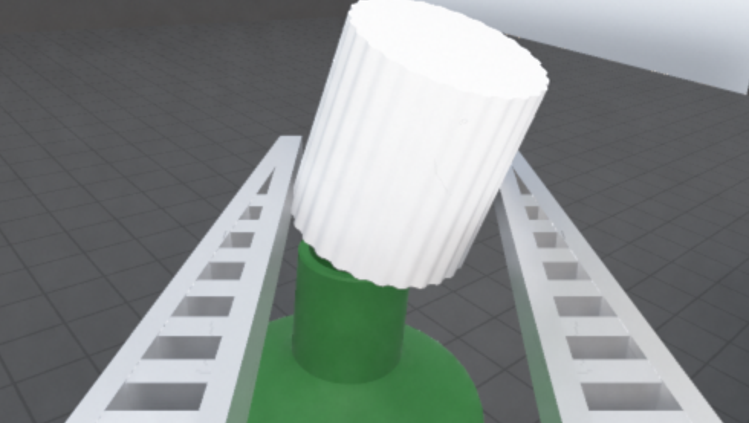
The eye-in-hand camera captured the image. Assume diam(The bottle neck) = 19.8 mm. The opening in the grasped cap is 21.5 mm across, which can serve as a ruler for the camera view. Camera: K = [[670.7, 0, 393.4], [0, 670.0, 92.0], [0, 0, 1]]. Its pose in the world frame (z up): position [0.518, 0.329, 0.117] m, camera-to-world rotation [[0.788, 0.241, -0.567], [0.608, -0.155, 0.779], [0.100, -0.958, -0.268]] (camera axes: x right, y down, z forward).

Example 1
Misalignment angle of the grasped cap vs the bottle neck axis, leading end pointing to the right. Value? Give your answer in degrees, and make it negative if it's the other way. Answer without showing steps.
-13

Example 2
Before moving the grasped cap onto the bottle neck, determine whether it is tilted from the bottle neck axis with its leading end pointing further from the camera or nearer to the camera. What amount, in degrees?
further, 11°

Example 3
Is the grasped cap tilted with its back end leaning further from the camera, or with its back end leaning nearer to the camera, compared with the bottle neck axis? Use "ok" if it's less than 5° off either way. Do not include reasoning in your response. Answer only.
nearer

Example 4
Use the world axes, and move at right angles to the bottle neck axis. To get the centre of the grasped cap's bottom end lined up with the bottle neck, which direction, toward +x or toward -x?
-x

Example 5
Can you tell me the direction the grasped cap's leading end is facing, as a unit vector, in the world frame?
[-0.28, 0.01, -0.96]

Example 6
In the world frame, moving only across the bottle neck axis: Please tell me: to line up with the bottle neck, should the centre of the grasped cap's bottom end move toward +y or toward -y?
+y

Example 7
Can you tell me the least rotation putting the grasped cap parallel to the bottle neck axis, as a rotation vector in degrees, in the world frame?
[-1, -16, 0]

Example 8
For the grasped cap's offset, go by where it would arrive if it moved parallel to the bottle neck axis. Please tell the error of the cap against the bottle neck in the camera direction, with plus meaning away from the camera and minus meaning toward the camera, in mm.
-12.3 mm

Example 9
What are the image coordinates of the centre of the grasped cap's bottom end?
(379, 220)

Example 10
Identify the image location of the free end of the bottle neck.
(356, 249)

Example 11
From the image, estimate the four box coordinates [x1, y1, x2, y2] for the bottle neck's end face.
[298, 222, 413, 280]

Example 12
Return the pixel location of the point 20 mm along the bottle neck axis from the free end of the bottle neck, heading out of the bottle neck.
(366, 139)

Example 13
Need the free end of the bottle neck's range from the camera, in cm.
11.8 cm

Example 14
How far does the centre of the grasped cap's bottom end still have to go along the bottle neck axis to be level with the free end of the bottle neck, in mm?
11.9 mm

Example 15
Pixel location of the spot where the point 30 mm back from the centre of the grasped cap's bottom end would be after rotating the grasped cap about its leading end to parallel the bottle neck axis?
(400, 22)

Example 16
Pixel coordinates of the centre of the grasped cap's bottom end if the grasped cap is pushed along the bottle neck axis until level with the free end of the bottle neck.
(372, 290)

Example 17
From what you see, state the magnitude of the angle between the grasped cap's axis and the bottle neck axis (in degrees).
17°
